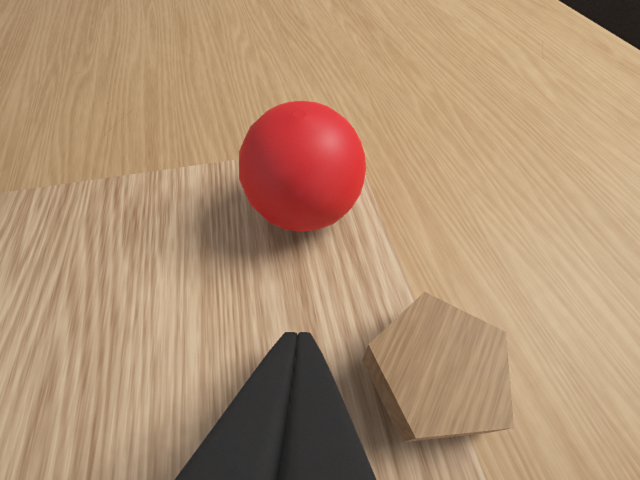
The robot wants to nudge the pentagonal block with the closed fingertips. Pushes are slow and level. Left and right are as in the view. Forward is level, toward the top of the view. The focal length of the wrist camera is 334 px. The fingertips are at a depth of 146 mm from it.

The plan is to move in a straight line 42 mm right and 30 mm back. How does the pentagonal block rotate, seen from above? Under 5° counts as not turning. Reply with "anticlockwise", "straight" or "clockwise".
anticlockwise
